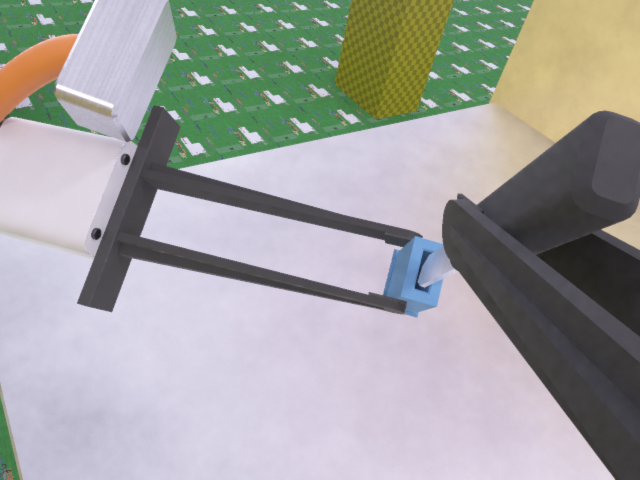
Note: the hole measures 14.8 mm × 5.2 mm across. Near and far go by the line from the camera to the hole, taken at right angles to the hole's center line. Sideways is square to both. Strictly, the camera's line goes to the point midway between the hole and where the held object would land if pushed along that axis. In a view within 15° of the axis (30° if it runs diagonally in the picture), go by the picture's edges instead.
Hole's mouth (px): [426, 270]
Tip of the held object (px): [421, 274]
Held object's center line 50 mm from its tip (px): [468, 247]
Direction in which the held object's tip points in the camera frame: [-0.05, 0.21, 0.98]
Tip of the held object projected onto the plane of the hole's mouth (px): [420, 274]
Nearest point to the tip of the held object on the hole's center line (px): [426, 270]
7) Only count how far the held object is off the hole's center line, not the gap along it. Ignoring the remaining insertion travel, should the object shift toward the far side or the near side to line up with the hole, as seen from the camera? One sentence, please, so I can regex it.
It should shift toward the far side.
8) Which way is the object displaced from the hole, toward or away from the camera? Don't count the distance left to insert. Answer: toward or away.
toward
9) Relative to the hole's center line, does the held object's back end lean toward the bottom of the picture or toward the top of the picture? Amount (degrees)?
0.0°
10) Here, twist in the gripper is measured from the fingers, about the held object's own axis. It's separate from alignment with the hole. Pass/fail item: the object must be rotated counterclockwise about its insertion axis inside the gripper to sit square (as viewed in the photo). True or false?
True
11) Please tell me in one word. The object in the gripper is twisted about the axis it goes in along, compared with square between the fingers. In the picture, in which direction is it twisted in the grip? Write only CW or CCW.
CW
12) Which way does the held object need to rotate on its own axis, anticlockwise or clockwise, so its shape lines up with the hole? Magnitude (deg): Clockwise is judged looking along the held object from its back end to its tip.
Anticlockwise, 3.8°
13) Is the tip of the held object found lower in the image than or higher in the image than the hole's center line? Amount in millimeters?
Lower, 0.2 mm
